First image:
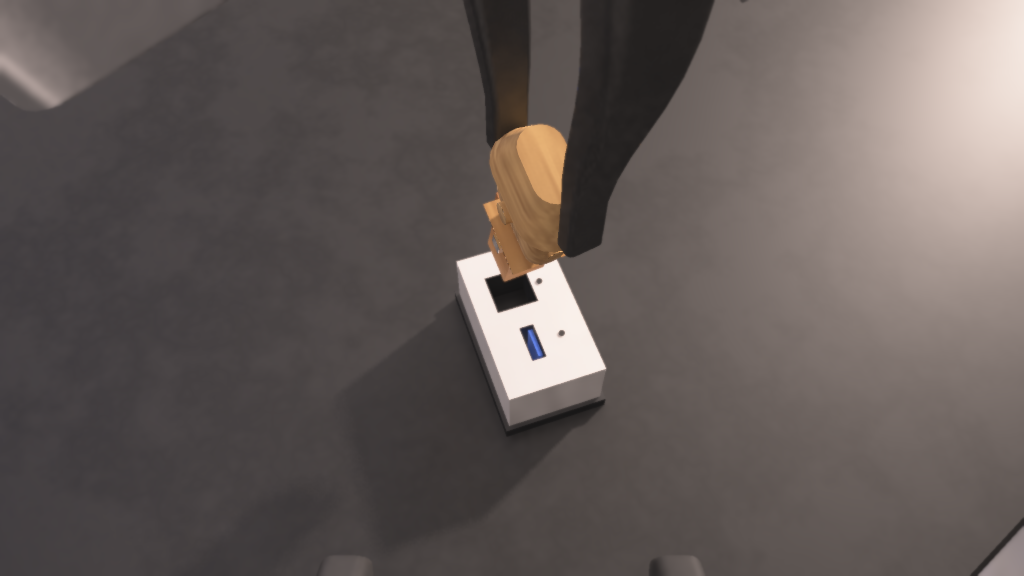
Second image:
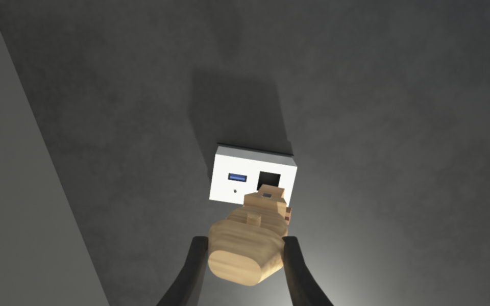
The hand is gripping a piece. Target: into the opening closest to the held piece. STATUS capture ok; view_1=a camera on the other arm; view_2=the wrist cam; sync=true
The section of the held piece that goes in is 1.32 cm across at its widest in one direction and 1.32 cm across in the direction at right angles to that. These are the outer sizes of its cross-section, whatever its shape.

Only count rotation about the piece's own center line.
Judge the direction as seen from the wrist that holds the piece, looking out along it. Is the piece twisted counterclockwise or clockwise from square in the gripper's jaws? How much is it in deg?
clockwise, 6 degrees

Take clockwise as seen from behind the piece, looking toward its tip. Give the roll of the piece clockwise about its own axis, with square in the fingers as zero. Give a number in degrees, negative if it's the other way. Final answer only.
6

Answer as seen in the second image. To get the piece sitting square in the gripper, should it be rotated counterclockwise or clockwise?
counterclockwise

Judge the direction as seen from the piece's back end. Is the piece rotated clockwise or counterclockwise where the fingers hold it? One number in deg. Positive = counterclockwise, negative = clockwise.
-6
